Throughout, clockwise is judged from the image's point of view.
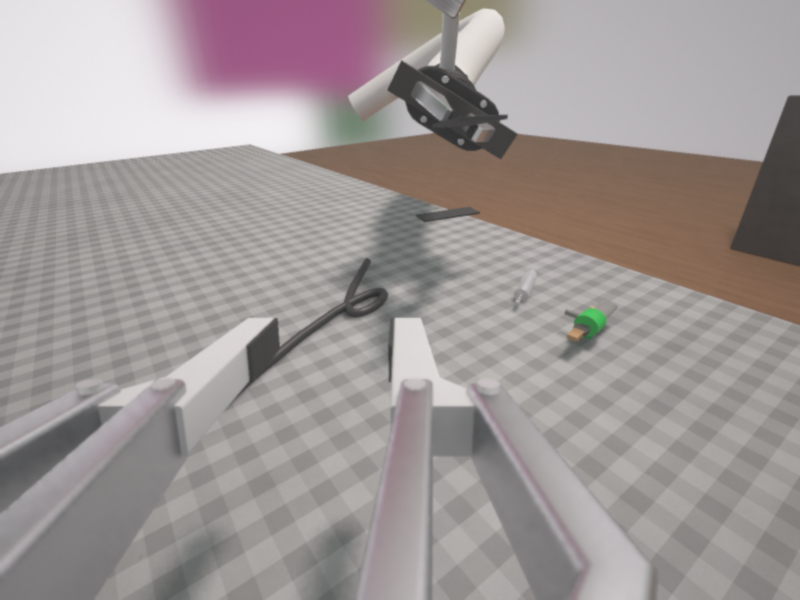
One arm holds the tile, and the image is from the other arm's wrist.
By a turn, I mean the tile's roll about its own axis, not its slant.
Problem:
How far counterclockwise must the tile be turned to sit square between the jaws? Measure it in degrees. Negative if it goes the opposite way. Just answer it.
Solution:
-31

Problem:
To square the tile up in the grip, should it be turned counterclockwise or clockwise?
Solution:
Clockwise
